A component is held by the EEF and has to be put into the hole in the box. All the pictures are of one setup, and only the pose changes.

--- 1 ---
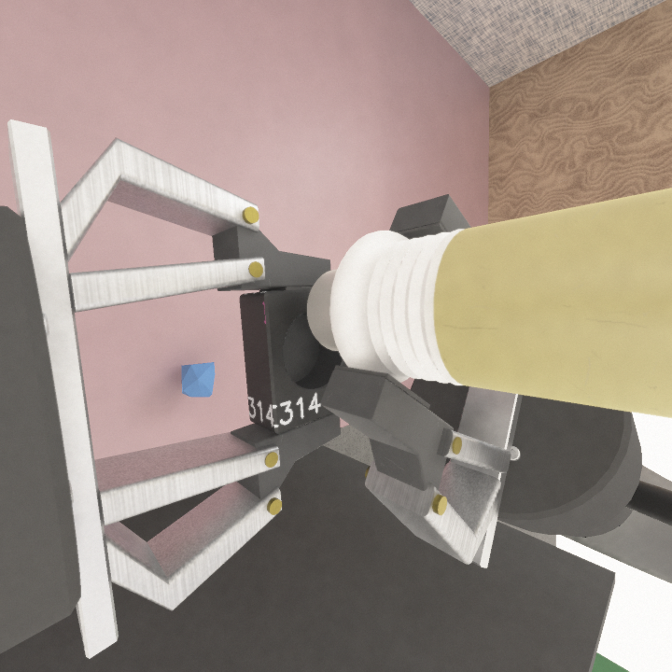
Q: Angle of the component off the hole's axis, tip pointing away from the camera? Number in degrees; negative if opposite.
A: 0
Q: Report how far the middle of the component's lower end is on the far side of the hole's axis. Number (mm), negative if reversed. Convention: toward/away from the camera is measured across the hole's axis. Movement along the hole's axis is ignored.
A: 0.6
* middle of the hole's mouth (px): (316, 350)

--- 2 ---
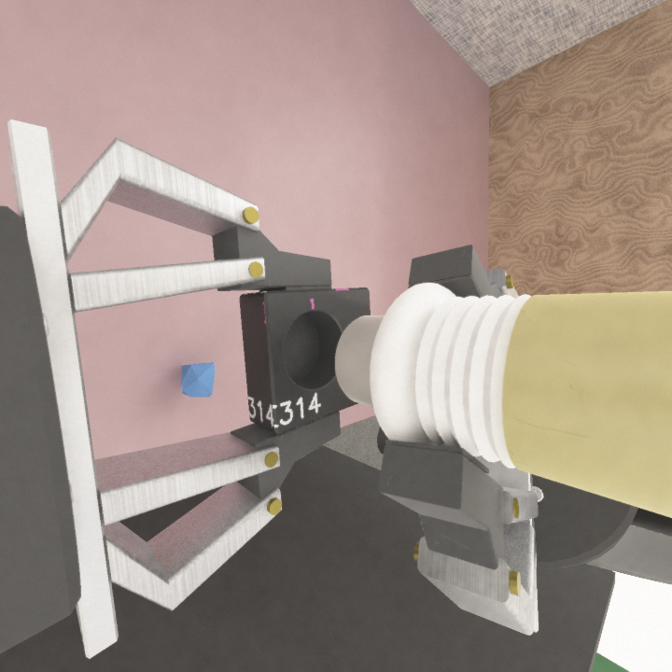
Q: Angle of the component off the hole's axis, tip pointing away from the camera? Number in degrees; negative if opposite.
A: -1
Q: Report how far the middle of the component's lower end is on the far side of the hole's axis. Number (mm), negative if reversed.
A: 1.8
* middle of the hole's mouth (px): (316, 350)

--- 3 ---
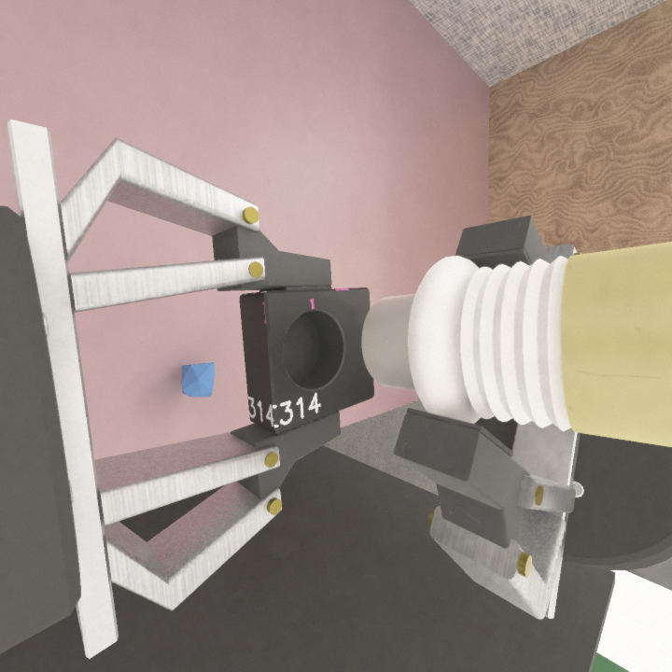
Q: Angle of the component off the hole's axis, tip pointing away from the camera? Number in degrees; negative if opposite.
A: -4
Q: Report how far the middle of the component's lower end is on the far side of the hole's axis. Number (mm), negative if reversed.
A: 4.6
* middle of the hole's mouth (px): (316, 350)

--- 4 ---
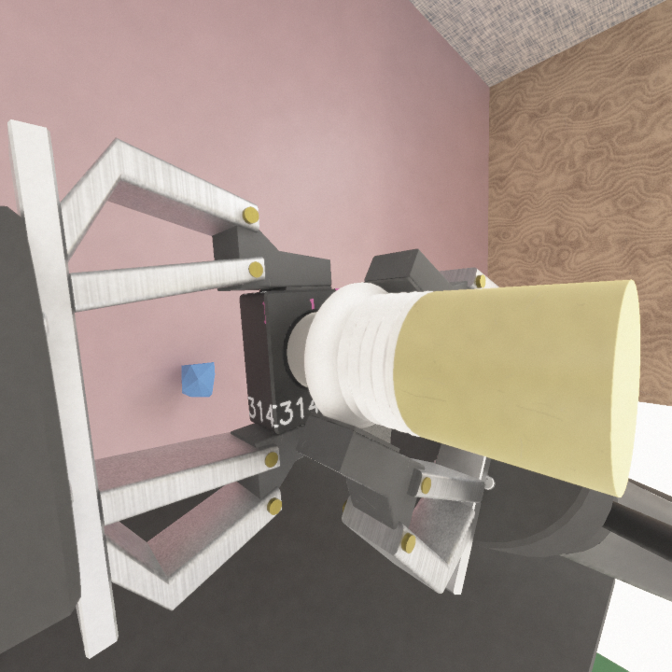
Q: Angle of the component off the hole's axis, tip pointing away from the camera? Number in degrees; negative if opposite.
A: 0
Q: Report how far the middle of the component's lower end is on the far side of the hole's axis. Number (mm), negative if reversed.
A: 0.0
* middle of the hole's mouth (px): (316, 350)

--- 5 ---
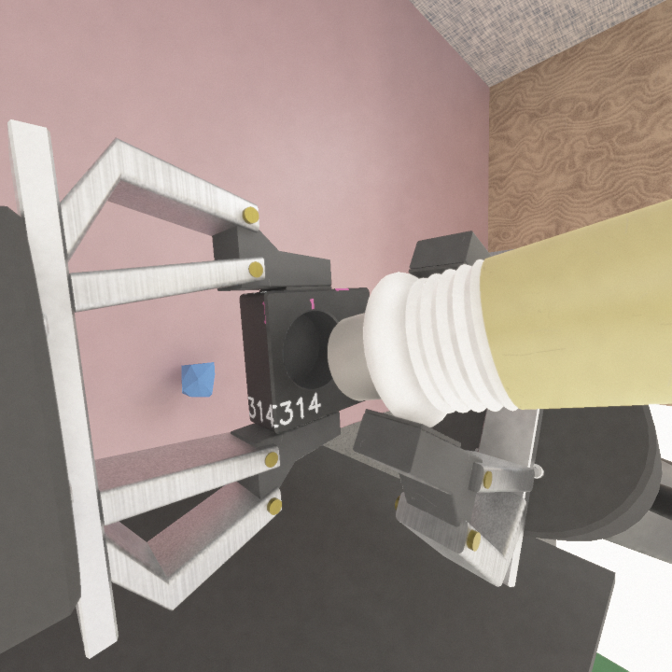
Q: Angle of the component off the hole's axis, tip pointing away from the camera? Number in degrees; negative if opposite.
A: -5
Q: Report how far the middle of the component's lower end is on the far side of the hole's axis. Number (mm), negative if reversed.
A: 3.3
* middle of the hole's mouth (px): (316, 350)

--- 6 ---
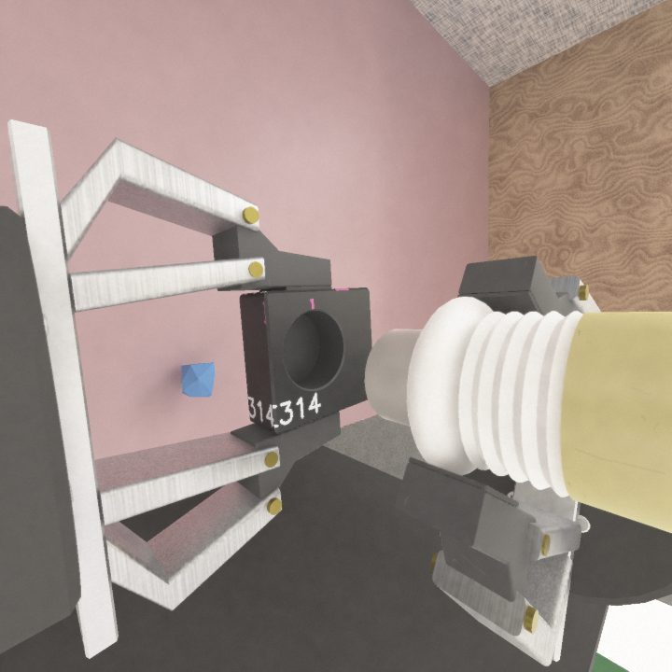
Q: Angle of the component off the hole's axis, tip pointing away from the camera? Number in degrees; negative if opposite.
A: 0
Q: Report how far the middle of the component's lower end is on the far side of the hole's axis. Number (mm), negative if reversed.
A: 5.9
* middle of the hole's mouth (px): (316, 350)
